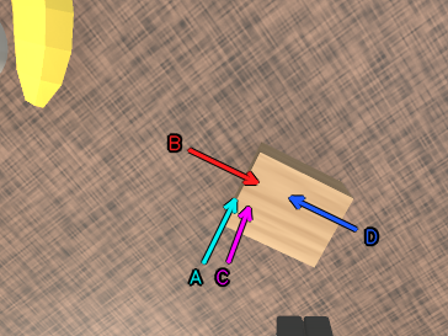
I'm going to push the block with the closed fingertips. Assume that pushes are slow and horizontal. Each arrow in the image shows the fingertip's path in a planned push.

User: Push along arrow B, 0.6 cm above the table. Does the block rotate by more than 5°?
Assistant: No
